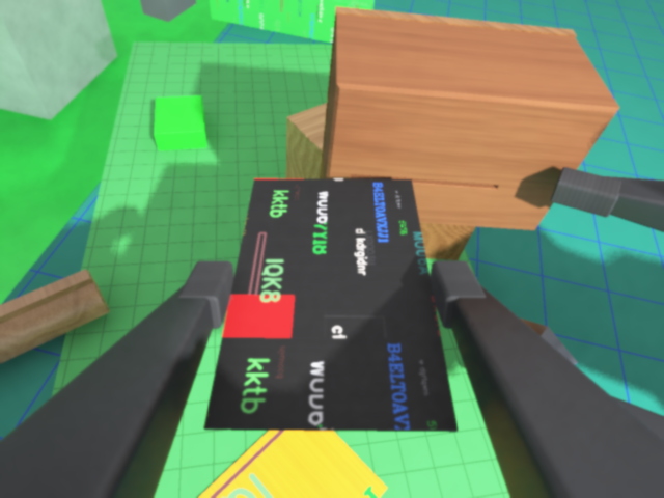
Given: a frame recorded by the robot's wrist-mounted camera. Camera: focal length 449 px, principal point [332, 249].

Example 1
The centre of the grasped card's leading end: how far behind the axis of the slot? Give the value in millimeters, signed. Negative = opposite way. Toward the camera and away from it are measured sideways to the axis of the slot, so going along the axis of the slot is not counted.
-12.2
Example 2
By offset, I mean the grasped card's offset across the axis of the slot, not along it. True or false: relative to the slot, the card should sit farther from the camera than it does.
True
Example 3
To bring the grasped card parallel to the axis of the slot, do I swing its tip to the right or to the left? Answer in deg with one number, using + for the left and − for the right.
-1.0
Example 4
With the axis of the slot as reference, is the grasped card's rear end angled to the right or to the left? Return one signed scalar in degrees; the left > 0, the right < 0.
-1.0
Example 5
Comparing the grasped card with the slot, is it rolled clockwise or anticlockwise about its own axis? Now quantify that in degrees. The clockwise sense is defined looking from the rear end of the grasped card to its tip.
Anticlockwise, 5.2°
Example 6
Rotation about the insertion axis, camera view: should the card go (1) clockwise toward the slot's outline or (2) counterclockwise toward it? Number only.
1
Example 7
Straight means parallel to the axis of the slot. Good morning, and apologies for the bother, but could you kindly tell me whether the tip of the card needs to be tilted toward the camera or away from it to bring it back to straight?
Toward
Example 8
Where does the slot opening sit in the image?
[424, 181]
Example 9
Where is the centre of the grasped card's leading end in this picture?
[332, 179]
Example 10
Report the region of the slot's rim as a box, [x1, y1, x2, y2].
[352, 174, 496, 188]
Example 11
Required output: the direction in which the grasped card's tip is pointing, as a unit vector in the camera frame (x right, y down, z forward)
[0.01, -0.73, 0.69]
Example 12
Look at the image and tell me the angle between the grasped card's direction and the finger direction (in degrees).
19.4°
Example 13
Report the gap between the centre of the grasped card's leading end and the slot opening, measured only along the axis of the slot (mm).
7.0 mm
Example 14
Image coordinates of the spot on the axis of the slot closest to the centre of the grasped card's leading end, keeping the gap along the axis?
[427, 195]
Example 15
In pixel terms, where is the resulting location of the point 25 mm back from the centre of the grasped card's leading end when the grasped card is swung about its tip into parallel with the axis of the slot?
[332, 235]
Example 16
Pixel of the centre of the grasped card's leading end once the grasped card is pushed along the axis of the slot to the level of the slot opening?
[333, 165]
